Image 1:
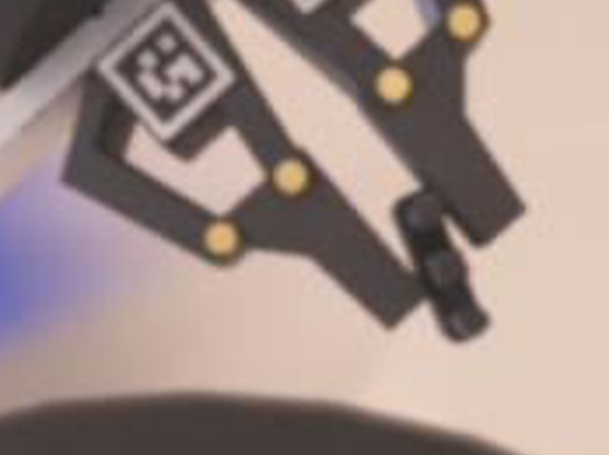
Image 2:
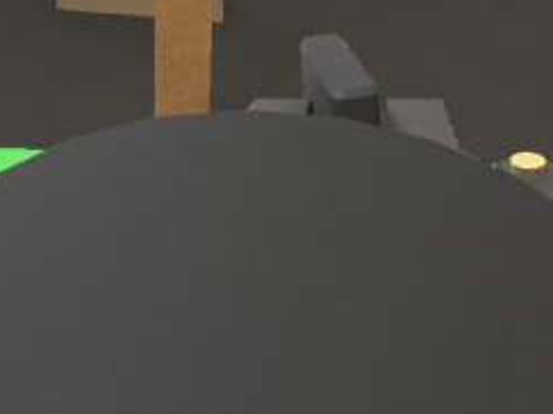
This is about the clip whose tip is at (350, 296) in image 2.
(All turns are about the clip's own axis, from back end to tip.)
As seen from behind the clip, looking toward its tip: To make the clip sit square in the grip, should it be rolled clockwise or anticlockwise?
clockwise
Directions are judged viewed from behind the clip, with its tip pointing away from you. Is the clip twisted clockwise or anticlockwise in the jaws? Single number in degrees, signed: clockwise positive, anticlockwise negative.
-18.1
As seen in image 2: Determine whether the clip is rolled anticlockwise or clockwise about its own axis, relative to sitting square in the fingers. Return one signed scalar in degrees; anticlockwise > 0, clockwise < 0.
18.1
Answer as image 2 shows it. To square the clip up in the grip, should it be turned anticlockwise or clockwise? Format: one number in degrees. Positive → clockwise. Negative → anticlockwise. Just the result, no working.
18.1
